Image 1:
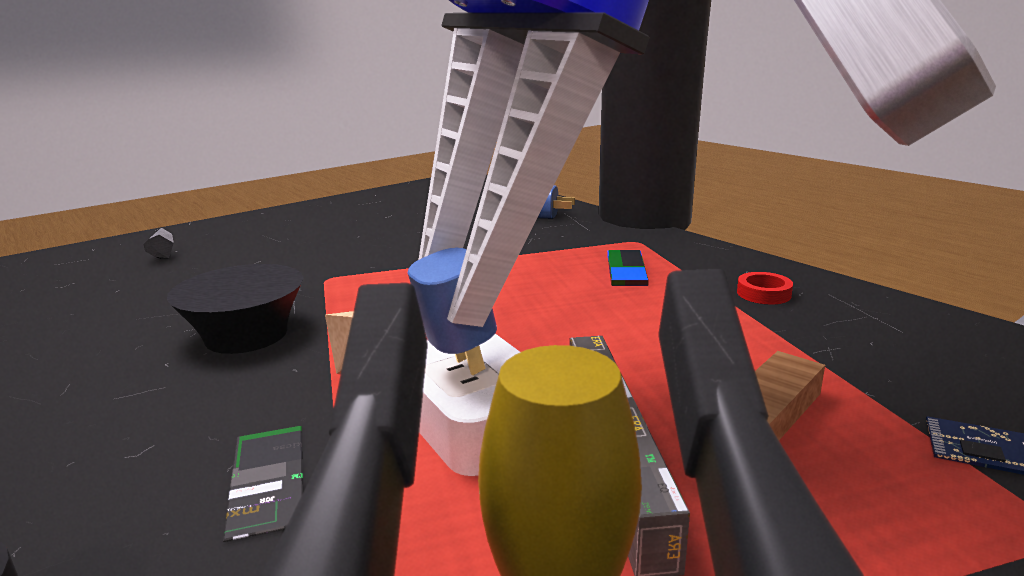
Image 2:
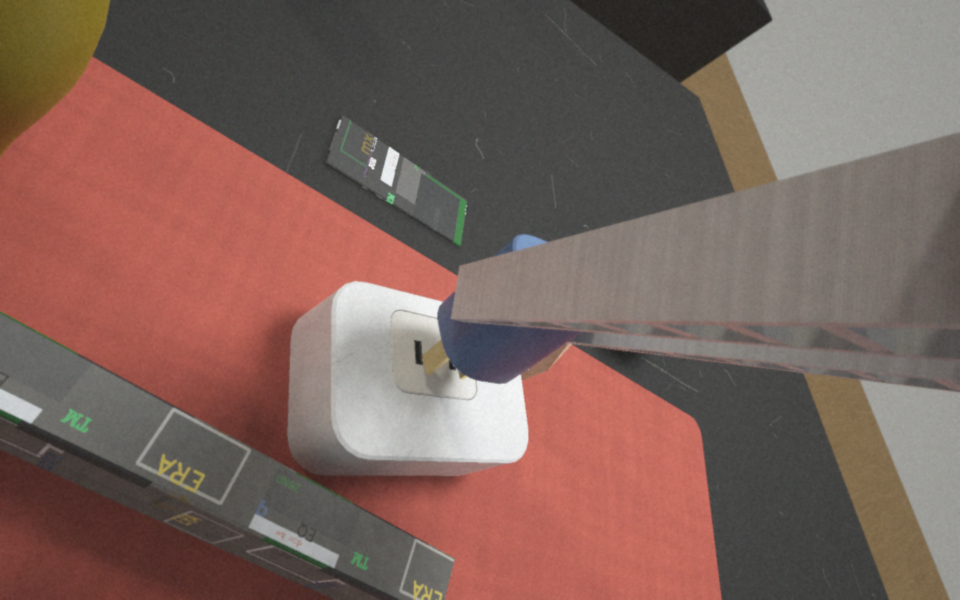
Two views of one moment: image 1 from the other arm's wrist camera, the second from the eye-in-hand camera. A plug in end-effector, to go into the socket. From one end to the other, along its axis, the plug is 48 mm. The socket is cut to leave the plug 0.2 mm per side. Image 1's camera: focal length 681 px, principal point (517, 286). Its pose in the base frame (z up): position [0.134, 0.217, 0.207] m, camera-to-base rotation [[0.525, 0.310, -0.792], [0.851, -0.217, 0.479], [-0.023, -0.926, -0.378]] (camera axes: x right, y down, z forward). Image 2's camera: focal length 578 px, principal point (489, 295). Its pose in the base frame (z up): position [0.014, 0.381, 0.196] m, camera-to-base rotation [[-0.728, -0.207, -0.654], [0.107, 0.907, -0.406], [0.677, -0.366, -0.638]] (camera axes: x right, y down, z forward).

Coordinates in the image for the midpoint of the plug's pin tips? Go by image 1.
(471, 365)
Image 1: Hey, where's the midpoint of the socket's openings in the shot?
(462, 373)
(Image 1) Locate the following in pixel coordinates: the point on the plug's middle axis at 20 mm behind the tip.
(460, 325)
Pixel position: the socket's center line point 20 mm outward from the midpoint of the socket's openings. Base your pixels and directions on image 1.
(459, 330)
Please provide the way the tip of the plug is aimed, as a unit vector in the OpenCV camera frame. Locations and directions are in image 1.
[0.19, 0.87, 0.46]
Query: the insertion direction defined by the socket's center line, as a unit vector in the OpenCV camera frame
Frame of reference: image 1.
[0.02, 0.93, 0.38]
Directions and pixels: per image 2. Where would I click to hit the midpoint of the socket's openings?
(435, 355)
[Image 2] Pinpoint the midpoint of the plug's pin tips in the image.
(442, 368)
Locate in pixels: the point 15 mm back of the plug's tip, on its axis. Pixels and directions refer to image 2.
(474, 343)
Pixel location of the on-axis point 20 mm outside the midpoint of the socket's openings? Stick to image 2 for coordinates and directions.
(479, 334)
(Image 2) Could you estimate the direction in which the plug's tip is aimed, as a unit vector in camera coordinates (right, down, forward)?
[-0.64, 0.54, 0.55]
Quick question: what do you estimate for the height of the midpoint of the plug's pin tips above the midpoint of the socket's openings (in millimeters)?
2.0
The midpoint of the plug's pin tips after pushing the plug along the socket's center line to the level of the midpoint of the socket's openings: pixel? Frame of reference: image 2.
(438, 370)
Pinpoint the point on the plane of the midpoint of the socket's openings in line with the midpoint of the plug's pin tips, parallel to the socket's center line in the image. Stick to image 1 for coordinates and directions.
(471, 370)
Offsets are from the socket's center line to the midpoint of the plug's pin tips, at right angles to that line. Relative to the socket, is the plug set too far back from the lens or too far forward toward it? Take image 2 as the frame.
Too far forward toward the lens, 1.5 mm.
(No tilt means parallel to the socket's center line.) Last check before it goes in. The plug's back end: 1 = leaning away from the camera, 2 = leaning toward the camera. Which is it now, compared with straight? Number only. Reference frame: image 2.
1
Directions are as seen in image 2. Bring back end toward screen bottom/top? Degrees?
Toward screen bottom, 10°
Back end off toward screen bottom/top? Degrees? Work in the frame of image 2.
Toward screen top, 10°
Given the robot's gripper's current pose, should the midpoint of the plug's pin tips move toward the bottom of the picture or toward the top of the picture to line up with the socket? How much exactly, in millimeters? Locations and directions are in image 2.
4.4 mm up
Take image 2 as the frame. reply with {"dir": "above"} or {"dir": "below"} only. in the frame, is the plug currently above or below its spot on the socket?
{"dir": "below"}
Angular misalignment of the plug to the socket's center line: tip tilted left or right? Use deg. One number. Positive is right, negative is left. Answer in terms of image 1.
10
